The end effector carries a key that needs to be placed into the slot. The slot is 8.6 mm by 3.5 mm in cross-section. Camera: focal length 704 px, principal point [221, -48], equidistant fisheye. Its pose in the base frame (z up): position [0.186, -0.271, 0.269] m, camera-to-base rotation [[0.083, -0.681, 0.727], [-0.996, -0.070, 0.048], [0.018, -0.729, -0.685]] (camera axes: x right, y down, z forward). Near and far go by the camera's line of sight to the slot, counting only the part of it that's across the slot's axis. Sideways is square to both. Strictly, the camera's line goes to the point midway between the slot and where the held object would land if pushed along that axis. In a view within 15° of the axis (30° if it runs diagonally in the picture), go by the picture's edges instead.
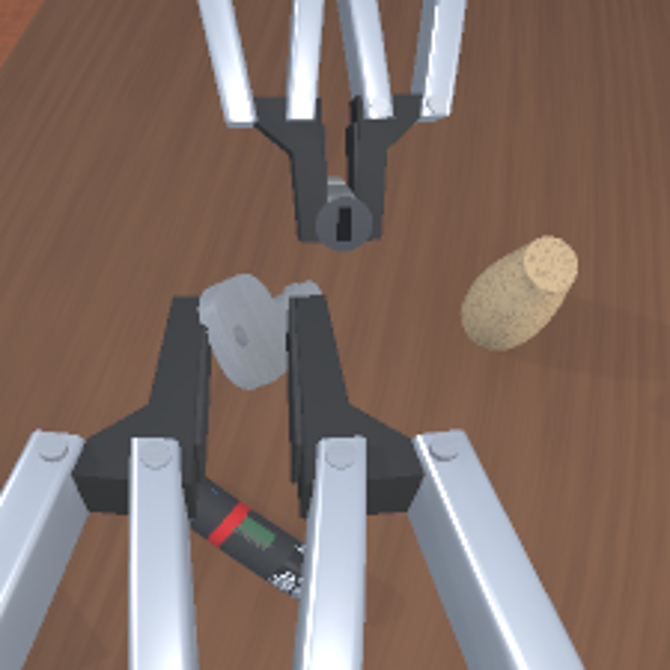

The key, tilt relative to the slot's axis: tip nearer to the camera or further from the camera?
Further
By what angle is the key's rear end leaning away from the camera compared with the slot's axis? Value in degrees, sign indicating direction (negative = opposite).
-14.8
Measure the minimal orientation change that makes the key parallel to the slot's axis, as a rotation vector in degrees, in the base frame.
[21, -3, 17]
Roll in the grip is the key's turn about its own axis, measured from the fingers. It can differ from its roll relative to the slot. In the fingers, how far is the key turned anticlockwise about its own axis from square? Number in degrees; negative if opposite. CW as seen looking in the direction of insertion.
28.0
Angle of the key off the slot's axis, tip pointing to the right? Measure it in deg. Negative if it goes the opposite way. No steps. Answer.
22.5
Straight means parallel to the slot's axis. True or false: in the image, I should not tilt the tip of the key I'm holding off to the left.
False
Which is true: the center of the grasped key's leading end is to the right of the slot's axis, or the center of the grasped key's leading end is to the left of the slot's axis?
Left
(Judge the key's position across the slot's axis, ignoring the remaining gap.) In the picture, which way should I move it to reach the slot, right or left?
right
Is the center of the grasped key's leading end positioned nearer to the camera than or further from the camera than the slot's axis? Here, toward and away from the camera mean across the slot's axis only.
Further
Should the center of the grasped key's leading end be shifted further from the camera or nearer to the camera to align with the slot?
Nearer
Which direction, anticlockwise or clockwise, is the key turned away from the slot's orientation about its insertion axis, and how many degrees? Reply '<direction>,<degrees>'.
anticlockwise,29.2
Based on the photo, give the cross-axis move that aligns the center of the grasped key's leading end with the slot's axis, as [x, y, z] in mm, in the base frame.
[9.5, -7.6, 7.6]
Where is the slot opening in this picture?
[344, 224]
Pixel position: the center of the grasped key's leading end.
[313, 291]
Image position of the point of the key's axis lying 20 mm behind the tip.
[276, 313]
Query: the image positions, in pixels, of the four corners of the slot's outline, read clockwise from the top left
[337, 207], [351, 206], [351, 241], [336, 241]
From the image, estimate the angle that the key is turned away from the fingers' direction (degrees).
43.7
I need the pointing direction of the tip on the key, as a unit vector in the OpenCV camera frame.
[0.48, 0.20, 0.85]
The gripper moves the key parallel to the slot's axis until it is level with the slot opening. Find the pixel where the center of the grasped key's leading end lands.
[308, 270]
